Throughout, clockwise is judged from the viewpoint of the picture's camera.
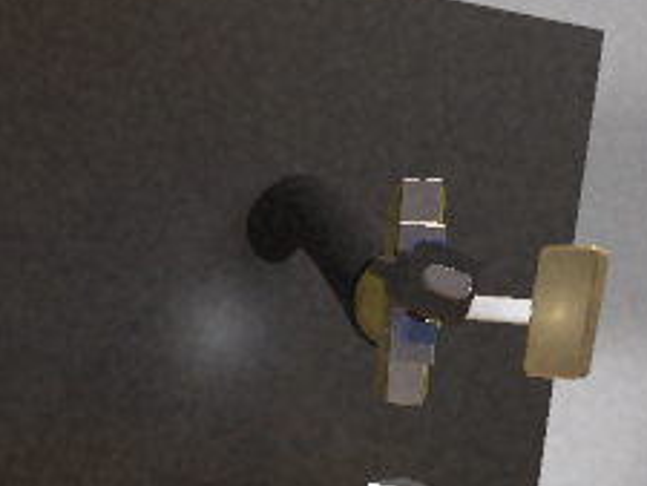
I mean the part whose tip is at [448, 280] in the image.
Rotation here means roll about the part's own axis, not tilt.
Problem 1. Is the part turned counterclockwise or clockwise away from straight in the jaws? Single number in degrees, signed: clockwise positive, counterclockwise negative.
16
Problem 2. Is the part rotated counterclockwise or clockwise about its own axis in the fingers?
Clockwise
